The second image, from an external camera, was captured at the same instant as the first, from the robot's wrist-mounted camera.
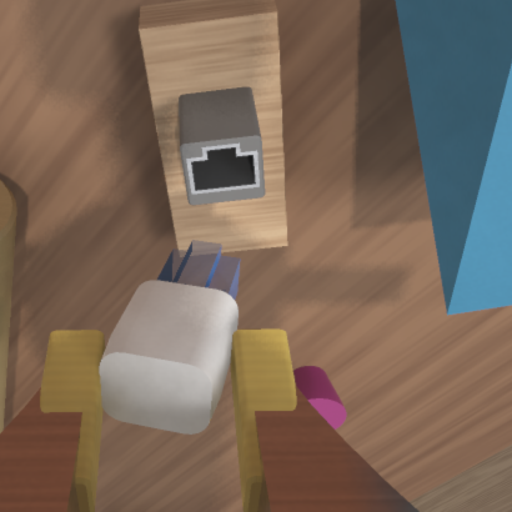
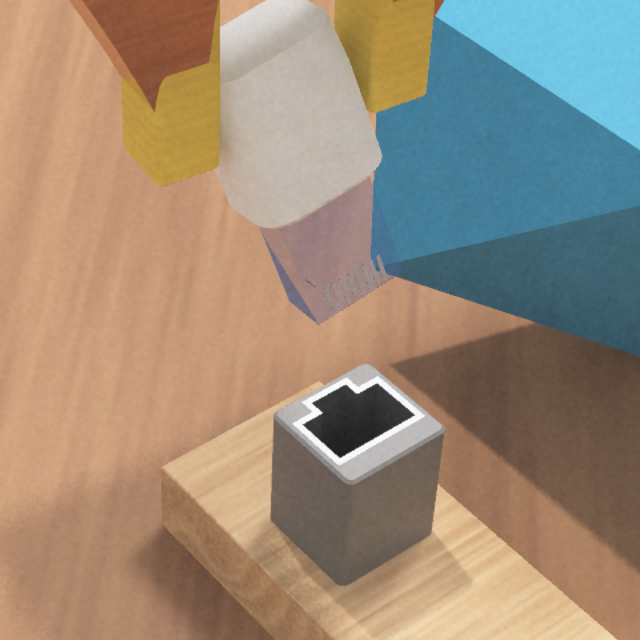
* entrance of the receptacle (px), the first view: (223, 172)
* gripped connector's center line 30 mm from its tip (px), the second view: (262, 66)
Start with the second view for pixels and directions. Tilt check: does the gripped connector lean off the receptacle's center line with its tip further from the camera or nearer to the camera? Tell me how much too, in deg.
nearer, 3°
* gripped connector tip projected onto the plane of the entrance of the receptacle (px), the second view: (335, 443)
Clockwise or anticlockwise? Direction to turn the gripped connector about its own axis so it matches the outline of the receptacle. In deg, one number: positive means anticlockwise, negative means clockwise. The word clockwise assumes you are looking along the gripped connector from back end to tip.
+8
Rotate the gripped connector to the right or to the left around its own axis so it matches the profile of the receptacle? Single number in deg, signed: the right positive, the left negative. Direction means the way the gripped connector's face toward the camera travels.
+8
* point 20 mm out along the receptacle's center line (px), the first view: (231, 239)
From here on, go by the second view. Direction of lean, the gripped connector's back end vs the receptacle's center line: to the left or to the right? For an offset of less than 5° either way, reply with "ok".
left
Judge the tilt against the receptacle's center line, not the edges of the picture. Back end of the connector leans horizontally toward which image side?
Left
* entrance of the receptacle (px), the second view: (358, 420)
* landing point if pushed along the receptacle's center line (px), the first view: (200, 181)
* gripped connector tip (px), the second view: (346, 287)
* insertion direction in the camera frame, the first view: [-0.01, -0.63, 0.77]
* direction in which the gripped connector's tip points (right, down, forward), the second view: [0.36, 0.74, 0.57]
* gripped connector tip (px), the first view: (205, 269)
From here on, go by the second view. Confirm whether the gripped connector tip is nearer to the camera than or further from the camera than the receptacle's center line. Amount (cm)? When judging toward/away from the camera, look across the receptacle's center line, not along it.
nearer, 0.4 cm
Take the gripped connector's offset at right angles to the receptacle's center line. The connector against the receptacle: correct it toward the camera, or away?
away
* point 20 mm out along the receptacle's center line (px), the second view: (368, 299)
